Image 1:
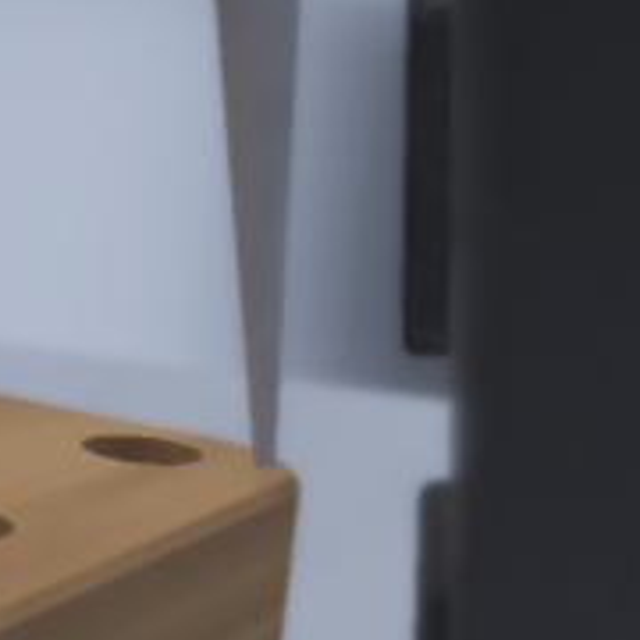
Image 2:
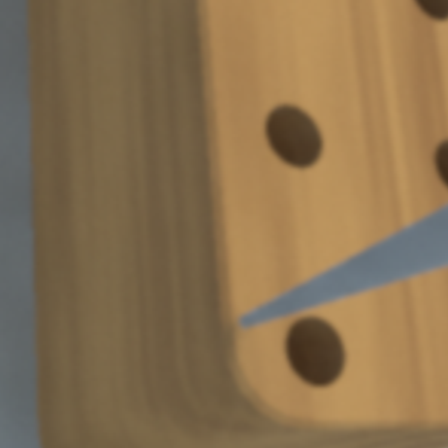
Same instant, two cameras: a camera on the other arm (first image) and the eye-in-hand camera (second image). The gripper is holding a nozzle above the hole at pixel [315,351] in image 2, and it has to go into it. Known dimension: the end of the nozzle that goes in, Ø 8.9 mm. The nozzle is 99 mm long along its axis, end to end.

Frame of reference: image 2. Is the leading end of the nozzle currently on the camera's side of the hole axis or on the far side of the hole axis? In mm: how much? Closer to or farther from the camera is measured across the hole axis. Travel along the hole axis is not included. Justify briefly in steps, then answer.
Image 2: tip at (244, 322), hole at (315, 351)
Image 1: tip at (264, 465), hole at (142, 449)
Let g be the gap along the axis, d the offset away from image 2's camera, and s the offset downward in image 2
s ≈ -7.6 mm
In image 2 it looks -7.0 mm out along the axis: 0.63 g + 0.77 d + 0.03 s = -7.0
In image 1 it looks -0.3 mm out along the axis: 0.97 g + 0.22 s = -0.3
Solving: g = 1.4 mm, d = -10.0 mm
Final answer: 10.0 mm to the camera's side

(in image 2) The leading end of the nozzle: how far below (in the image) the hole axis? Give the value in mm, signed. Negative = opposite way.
-7.6

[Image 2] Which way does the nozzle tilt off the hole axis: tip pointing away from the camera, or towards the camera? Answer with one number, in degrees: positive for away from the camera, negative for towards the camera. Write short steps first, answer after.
Tip at (244, 322)
30 mm back along its center line: (411, 251)
If it were straight, that would be at (387, 251)
The difference has a component of 23.6 px away from the camera
At about 6.11 px/mm, that's 23.6 / 6.11 = 3.9 mm
Its rear end leans asin(3.9 / 30) = 7° that way, so its tip points towards the camera
Final answer: -7
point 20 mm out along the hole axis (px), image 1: (166, 206)
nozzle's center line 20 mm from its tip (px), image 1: (260, 211)
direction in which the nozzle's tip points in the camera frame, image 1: [0.02, 0.97, 0.26]
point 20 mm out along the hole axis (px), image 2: (408, 310)
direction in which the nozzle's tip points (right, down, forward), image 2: [-0.79, 0.34, 0.52]
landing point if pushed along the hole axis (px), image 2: (238, 325)
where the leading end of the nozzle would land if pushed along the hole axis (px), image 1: (262, 484)
